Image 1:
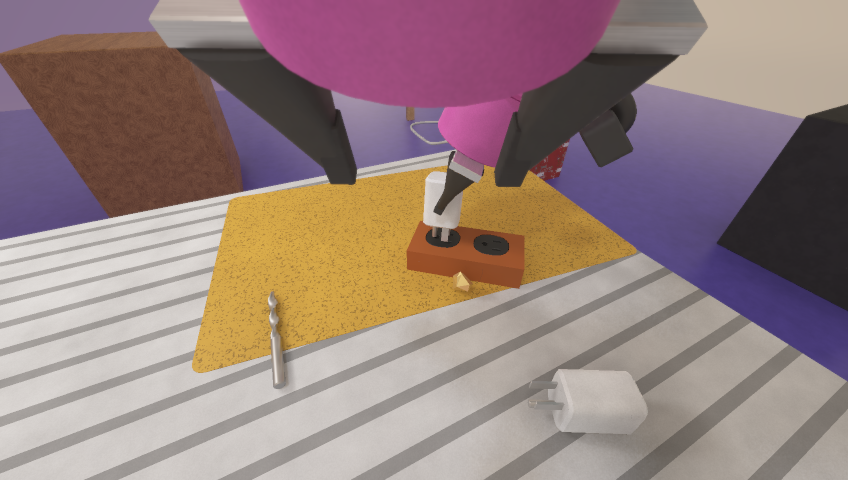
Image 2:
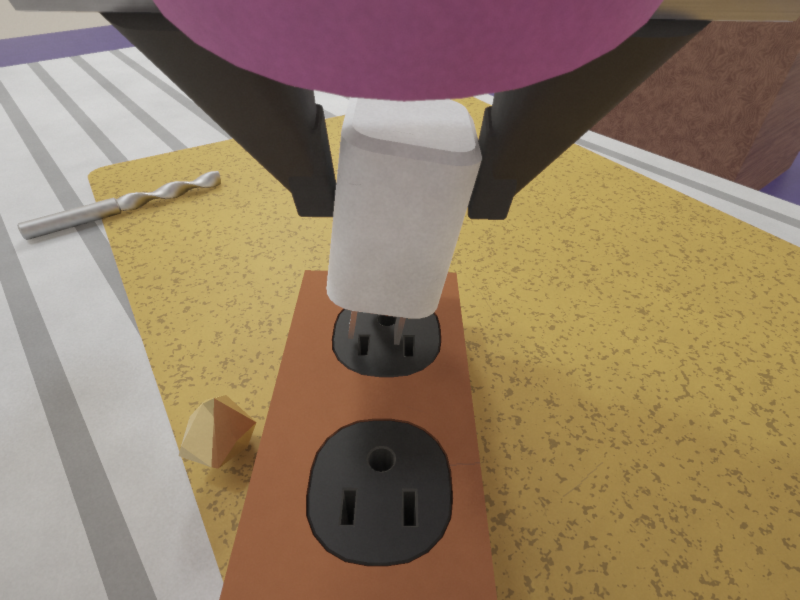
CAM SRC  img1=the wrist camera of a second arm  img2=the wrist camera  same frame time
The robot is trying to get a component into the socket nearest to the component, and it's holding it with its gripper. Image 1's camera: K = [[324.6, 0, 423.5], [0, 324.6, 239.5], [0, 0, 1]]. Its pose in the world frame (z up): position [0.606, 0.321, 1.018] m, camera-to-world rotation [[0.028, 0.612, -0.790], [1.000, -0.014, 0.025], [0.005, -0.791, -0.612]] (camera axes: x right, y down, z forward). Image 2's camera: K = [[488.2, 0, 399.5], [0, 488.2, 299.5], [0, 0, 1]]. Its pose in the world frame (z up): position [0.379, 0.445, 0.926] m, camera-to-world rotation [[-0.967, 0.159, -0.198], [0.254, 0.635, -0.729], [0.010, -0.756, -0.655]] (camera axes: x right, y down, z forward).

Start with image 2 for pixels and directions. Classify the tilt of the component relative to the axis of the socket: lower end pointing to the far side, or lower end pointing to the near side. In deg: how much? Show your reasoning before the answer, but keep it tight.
If it were straight, the component would be seen about 47° from end-on
It's seen about 46° from end-on
Its top leans 47 - 46 = 1° to the near side, so its lower end points to the far side
Answer: far side, 1°
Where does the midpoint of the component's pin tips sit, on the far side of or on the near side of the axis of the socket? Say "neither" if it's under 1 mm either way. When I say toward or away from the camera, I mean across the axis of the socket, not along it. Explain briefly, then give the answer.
Image 2: lower end at (374, 321), socket at (386, 332)
Image 1: lower end at (440, 237), socket at (443, 237)
Let g be the gap along the axis, d the offset away from image 2's camera, and s the offset to the right in image 2
s ≈ -3.4 mm
In image 2 it looks 3.1 mm out along the axis: 0.71 g + 0.7 d + 0.01 s = 3.1
In image 1 it looks -2.6 mm across the axis (right is positive): -0.99 d + 0.11 s = -2.6
Solving: g = 2.2 mm, d = 2.2 mm
Answer: far side
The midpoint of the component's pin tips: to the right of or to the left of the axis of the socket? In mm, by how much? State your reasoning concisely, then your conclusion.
Lower end at (374, 321), socket at (386, 332)
Gap along the axis ≈ 2.2 mm
Pushed straight in, it lands at (375, 327)
Its miss has a component of 11.7 px left
Scale that way ≈ 3.48 px/mm
Offset = 11.7 / 3.48 = 3.4 mm
Answer: left, 3.4 mm
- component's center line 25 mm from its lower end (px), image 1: (442, 213)
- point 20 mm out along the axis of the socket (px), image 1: (443, 220)
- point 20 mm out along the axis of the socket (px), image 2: (386, 277)
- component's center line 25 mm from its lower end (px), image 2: (388, 251)
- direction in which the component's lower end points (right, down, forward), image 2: [-0.17, 0.74, 0.65]
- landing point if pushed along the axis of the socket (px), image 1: (440, 239)
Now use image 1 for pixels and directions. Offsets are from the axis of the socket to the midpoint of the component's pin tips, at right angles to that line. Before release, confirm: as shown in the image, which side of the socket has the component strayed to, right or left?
Left
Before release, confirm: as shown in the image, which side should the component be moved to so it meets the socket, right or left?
Right
